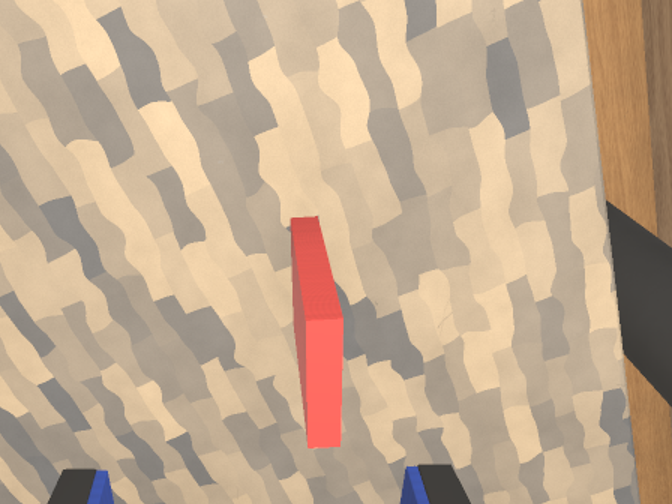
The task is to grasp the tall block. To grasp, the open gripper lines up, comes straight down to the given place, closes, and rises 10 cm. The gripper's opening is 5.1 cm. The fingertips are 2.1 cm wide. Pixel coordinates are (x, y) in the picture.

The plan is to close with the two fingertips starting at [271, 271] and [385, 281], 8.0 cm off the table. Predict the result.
It's held firmly, and lifts cleanly.
